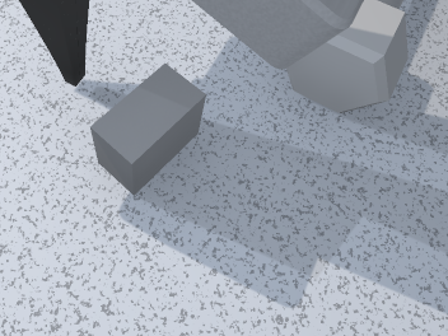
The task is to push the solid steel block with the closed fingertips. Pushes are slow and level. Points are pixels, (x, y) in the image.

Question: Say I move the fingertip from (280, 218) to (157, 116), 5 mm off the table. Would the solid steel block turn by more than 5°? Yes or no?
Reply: Yes

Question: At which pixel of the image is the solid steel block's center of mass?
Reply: (149, 130)

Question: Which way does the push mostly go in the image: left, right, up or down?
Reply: left
